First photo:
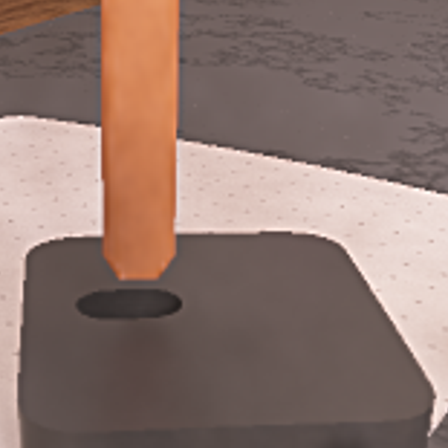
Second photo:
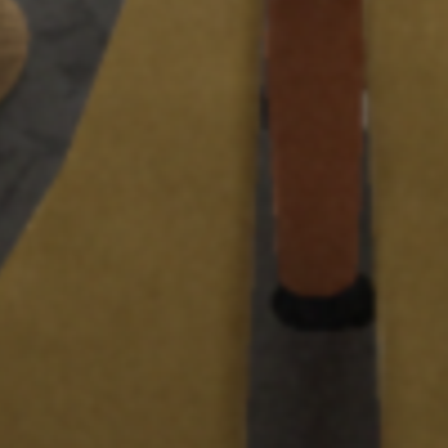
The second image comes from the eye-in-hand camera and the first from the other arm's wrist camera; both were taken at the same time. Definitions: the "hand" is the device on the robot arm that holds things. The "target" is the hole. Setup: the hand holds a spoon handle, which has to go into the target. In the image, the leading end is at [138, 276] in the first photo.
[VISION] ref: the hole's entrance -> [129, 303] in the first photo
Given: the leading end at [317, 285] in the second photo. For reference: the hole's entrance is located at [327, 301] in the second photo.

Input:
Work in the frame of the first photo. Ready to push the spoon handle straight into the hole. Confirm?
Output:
Not yet. Swing the spoon handle's top 6 degrees to the near side, pivoting on its leading end. Then slide it straight in.
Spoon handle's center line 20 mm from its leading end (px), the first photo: [139, 161]
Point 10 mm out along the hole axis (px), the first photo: [128, 249]
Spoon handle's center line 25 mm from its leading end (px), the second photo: [316, 194]
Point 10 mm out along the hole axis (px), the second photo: [328, 263]
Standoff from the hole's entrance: 5 mm
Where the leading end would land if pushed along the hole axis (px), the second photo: [317, 303]
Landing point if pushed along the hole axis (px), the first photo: [138, 302]
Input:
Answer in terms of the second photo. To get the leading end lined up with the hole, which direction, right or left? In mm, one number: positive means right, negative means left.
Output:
2
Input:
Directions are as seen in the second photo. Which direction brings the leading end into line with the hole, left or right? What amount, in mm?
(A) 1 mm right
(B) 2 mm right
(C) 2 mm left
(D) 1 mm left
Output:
B
